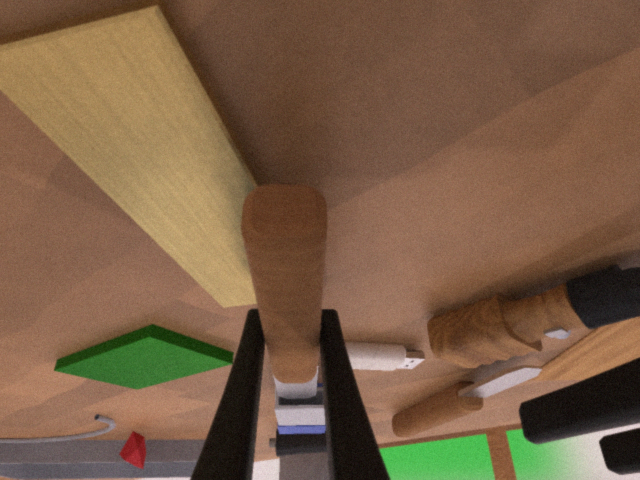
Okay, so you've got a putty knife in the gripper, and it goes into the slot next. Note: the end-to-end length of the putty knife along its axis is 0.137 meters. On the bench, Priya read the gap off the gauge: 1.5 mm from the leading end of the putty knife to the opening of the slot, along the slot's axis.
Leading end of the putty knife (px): [297, 397]
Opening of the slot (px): [301, 397]
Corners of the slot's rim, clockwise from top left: [278, 390], [323, 390], [324, 404], [278, 405]
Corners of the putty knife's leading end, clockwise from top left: [287, 396], [307, 395], [307, 398], [287, 398]
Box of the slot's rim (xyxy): [278, 390, 324, 405]
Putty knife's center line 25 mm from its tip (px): [296, 381]
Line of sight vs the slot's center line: 13°
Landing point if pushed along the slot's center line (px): [297, 398]
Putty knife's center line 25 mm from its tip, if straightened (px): [296, 381]
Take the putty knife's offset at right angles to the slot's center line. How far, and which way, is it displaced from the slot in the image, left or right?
2 mm left
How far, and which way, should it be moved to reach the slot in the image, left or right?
2 mm right
